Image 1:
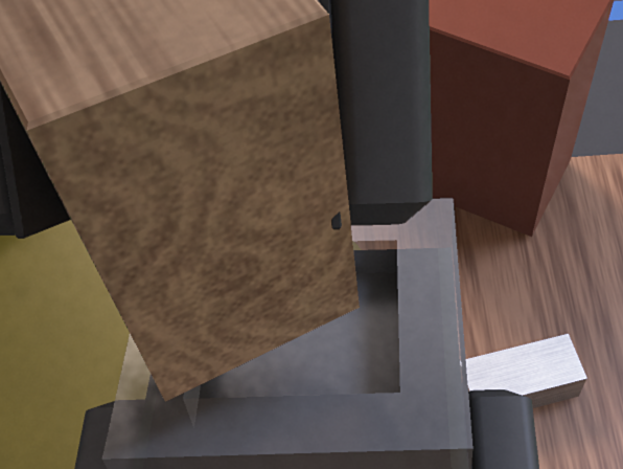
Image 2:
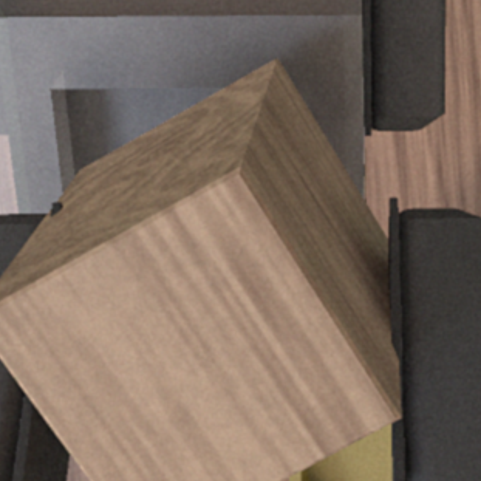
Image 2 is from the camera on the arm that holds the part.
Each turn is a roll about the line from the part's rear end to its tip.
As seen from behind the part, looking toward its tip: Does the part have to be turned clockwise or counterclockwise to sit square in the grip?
Clockwise
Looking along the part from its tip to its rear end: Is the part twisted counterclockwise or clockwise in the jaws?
Clockwise
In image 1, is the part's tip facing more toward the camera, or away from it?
Away
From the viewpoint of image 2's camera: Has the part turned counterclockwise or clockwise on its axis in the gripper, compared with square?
Counterclockwise
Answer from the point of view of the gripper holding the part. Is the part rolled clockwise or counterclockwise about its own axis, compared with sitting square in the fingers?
Counterclockwise
